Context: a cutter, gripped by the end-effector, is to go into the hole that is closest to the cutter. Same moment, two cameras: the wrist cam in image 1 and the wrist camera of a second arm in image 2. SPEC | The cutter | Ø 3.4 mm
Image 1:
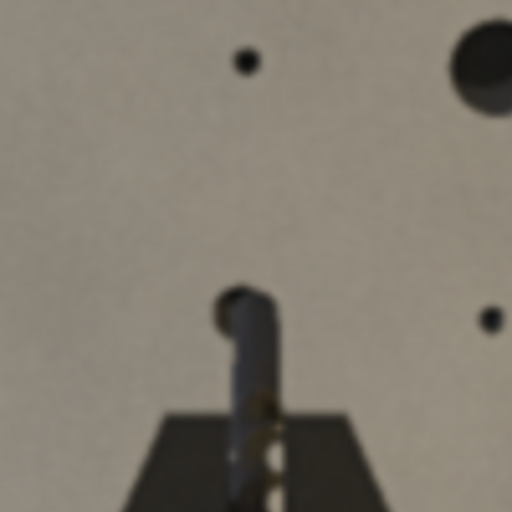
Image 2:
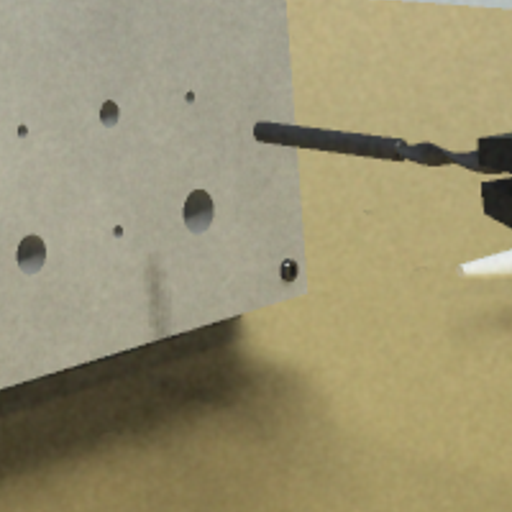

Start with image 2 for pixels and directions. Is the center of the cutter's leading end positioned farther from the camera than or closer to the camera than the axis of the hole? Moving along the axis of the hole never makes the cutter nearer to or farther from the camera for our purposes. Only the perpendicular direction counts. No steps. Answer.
Farther
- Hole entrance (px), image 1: (240, 313)
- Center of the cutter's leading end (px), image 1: (256, 312)
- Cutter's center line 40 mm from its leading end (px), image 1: (256, 490)
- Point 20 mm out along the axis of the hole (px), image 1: (239, 383)
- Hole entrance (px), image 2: (109, 114)
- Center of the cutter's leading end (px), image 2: (258, 131)
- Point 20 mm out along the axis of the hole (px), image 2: (203, 126)
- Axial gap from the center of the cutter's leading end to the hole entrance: 25.2 mm
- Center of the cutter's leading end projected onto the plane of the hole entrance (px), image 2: (137, 115)
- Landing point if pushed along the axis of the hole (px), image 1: (256, 232)

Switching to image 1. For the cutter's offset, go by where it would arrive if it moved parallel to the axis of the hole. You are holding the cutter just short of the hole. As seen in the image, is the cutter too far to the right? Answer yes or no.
Yes

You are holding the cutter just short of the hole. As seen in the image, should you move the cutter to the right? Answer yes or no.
No

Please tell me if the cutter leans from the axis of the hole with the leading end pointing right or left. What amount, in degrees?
0°
